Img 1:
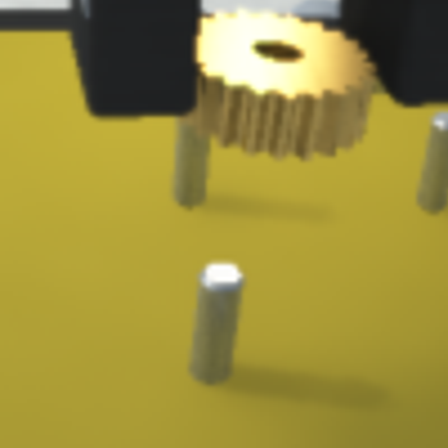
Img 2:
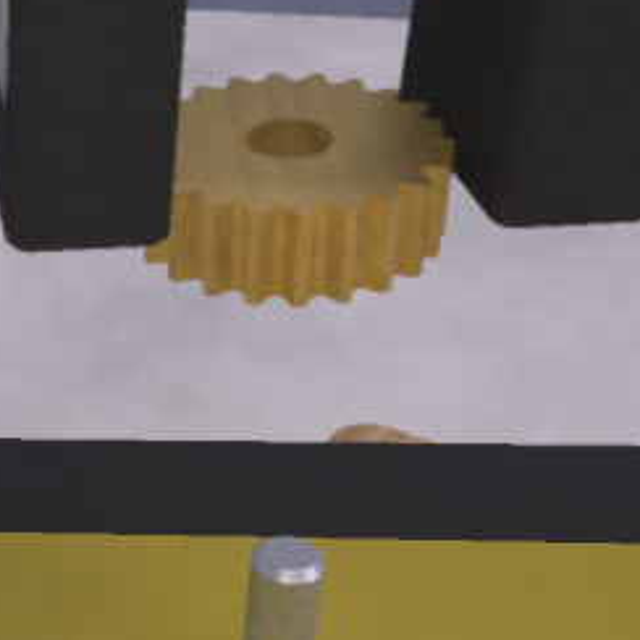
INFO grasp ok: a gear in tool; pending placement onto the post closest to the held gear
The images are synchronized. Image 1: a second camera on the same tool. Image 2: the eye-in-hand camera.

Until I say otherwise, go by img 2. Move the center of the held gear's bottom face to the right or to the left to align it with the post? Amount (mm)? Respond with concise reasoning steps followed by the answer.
Lower end at (284, 226), post at (289, 552)
Gap along the axis ≈ 25.7 mm
Pushed straight on, it lands at (253, 507)
Its miss has a component of 41.0 px to the left
Scale that way ≈ 13.25 px/mm
Offset = 41.0 / 13.25 = 3.1 mm
So: 3.1 mm right

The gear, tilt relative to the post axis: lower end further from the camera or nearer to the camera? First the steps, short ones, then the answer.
If it were straight, the gear would be seen about 62° from end-on
It's seen about 60° from end-on
Its tail end leans 62 - 60 = 2° nearer to the camera, so its lower end points further from the camera
So: further

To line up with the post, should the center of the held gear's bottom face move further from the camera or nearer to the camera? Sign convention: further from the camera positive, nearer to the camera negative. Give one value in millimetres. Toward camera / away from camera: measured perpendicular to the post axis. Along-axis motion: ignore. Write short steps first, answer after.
Img 2: lower end at (284, 226), post at (289, 552)
Img 1: lower end at (268, 111), post at (222, 273)
Let g be the gap along the axis, d the offset away from img 2's camera, and s the offset to the right in img 2
s ≈ -3.1 mm
In img 2 it looks 23.0 mm out along the axis: 0.77 g + 0.64 d + 0.01 s = 23.0
In img 1 it looks 17.7 mm out along the axis: 0.8 g - 0.59 d + 0.02 s = 17.7
Solving: g = 25.8 mm, d = 4.9 mm
So: -4.9

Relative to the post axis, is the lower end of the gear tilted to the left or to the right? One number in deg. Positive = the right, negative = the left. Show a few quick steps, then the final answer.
Lower end at (284, 226)
10 mm back along its center line: (290, 99)
If it were straight, that would be at (298, 97)
The difference has a component of 6.8 px to the left
At about 15.28 px/mm, that's 6.8 / 15.28 = 0.4 mm
Its tail end leans asin(0.4 / 10) = 2° that way, so its lower end points to the right
So: 2
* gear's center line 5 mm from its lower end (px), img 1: (274, 68)
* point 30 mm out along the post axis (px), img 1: (246, 52)
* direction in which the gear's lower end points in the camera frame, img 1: [-0.01, 0.86, 0.51]
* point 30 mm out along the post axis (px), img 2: (333, 209)
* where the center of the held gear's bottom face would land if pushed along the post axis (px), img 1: (243, 301)
